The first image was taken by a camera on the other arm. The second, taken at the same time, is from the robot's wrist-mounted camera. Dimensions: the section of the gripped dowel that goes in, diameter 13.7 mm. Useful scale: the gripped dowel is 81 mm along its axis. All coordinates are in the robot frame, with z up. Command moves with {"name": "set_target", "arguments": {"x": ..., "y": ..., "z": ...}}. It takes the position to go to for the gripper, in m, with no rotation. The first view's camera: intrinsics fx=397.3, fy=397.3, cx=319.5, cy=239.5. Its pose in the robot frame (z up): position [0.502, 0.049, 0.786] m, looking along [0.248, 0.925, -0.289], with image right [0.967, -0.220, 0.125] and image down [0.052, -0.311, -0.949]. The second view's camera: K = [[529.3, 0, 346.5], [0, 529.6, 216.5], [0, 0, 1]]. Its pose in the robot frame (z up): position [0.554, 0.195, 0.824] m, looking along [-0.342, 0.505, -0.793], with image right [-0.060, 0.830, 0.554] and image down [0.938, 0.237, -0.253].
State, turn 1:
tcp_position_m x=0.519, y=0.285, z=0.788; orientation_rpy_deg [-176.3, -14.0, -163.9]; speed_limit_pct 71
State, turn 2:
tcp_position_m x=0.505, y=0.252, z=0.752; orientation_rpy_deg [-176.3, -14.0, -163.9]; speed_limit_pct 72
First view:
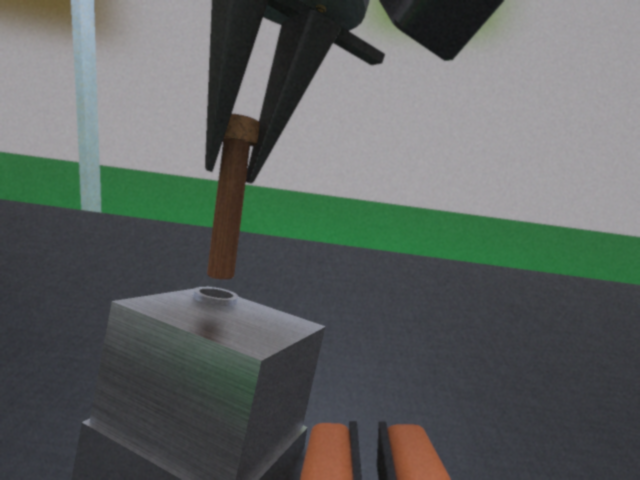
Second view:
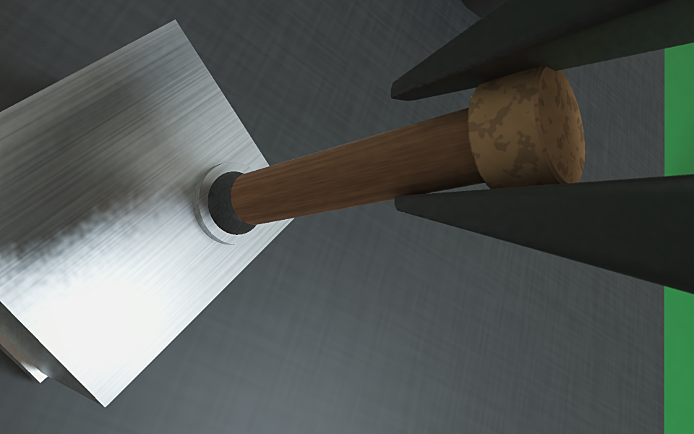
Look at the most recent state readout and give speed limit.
72%
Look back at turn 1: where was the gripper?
x=0.519, y=0.285, z=0.788
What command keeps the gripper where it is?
{"name": "set_target", "arguments": {"x": 0.505, "y": 0.252, "z": 0.752}}
